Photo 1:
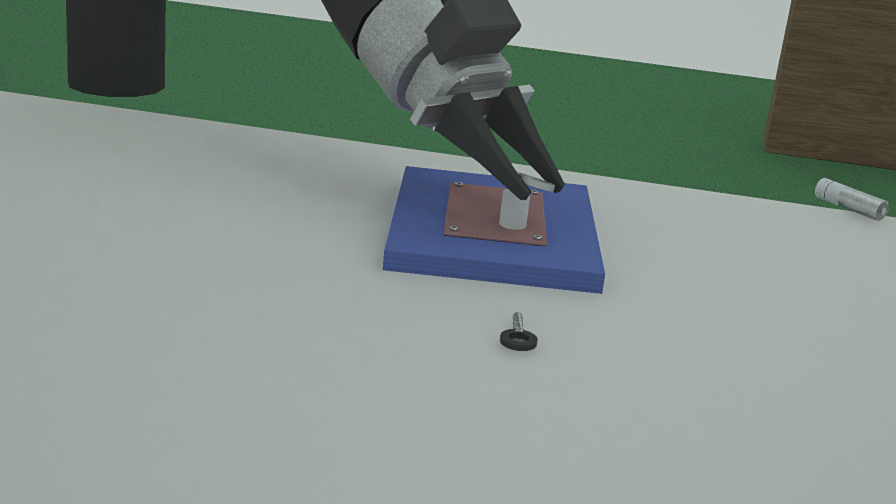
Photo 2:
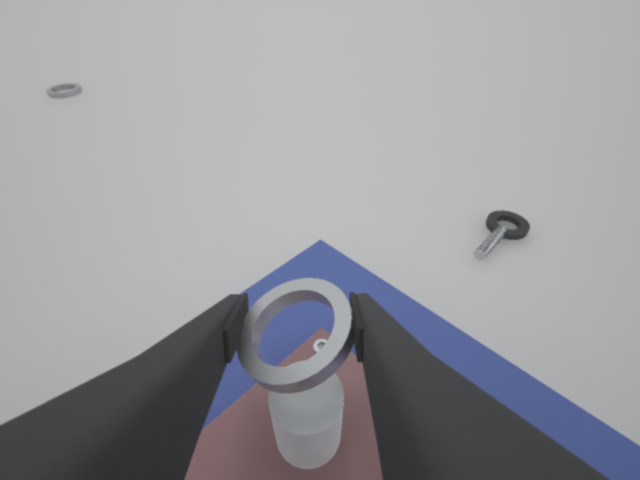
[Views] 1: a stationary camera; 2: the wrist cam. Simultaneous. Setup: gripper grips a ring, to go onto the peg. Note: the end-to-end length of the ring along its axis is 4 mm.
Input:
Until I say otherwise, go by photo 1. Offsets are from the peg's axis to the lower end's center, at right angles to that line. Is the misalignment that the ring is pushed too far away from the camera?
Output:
No

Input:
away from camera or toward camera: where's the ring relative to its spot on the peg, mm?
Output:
toward camera, 5.1 mm

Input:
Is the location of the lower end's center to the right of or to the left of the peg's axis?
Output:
Right

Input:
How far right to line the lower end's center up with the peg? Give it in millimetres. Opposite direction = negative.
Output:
-7.8

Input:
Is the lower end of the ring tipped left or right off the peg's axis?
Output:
Left

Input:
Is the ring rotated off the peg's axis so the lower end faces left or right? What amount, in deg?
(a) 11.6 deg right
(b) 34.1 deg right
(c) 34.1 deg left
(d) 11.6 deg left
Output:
d

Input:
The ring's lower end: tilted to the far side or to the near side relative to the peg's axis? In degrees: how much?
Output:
Near side, 14.0 deg

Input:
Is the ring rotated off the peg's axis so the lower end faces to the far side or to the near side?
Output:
Near side

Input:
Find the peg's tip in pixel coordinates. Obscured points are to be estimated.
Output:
(516, 192)

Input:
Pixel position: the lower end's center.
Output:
(531, 185)

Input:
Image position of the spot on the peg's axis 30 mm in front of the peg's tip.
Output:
(523, 141)

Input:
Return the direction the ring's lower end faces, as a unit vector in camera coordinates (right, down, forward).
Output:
[-0.32, 0.94, 0.14]

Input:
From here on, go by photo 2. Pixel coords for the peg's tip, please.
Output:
(306, 394)

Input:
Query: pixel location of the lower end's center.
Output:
(299, 335)

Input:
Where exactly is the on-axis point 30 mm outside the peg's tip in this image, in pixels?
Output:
(300, 301)

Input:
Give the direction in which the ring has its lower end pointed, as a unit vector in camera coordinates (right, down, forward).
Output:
[0.32, 0.71, 0.63]

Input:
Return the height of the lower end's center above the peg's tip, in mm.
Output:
7.3 mm

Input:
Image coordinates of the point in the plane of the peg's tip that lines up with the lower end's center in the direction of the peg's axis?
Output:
(300, 354)

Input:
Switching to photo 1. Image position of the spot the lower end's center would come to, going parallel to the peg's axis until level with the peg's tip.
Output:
(530, 197)

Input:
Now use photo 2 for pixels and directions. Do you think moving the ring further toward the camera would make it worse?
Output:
No

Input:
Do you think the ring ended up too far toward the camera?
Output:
No
